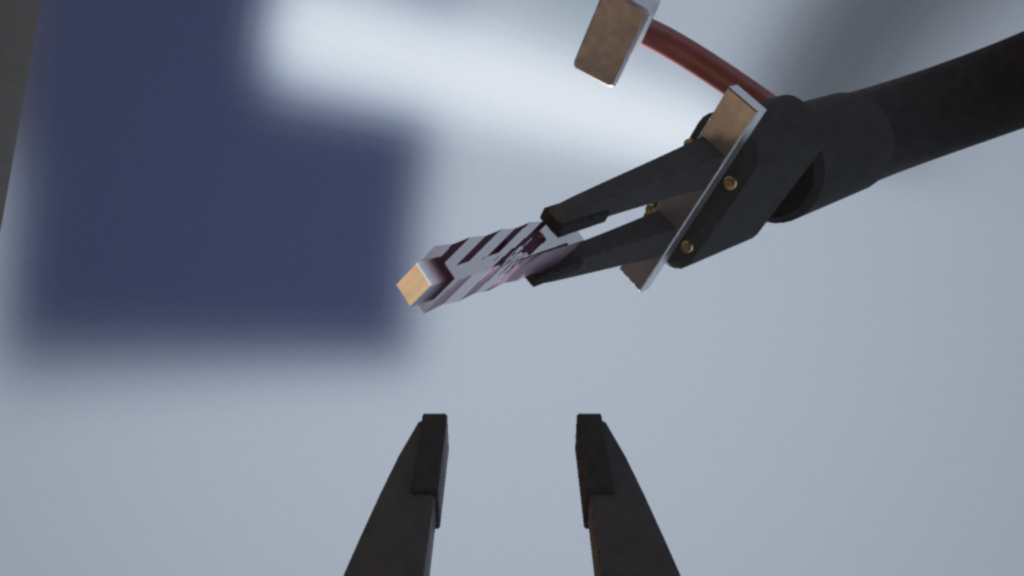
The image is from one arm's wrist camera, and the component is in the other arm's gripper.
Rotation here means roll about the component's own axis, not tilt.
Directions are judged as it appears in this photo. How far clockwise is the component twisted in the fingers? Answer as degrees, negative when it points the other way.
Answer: +13.6
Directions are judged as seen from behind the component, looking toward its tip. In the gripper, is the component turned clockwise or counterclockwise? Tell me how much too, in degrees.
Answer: 13.6° counterclockwise
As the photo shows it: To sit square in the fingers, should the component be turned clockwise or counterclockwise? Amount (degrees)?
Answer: 13.6° counterclockwise
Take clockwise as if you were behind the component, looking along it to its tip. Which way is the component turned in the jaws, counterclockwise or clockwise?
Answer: counterclockwise
